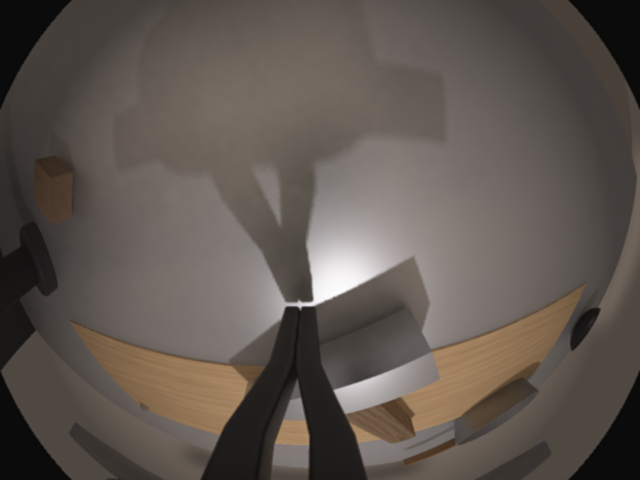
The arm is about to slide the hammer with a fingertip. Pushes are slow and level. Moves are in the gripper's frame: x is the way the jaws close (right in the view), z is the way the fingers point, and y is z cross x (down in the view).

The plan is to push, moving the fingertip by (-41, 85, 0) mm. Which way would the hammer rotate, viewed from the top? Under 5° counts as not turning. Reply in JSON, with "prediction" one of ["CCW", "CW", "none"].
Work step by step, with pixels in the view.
The push goes from (301, 317) to (255, 397).
In the view, it goes mostly down.
The center of mass is at (344, 383). Projected to the push's height, it's at (343, 373).
The push's line passes left of the center of mass.
Pushing down, left of the center of mass, turns it counterclockwise.
Answer: {"prediction": "CCW"}
